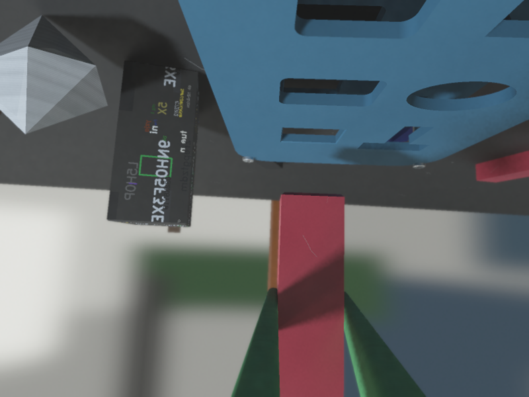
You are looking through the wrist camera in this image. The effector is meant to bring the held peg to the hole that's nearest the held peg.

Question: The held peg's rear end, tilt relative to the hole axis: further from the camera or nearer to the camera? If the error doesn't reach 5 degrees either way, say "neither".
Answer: neither

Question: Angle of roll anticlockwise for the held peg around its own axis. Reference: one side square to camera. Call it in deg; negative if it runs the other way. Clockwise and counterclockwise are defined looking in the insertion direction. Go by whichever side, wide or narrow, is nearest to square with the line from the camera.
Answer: -8
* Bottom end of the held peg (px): x=310, y=195
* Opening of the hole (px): x=311, y=136
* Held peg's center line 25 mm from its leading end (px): x=308, y=261
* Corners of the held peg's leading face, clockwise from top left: x=284, y=192, x=340, y=194, x=332, y=199, x=282, y=197
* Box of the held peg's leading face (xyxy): [282, 192, 340, 199]
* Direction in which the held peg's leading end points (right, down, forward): [0.04, -0.99, 0.13]
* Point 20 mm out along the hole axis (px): x=310, y=186
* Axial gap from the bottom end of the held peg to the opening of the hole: 23.8 mm
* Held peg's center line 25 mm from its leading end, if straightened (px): x=308, y=261
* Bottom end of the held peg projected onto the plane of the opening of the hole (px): x=311, y=136
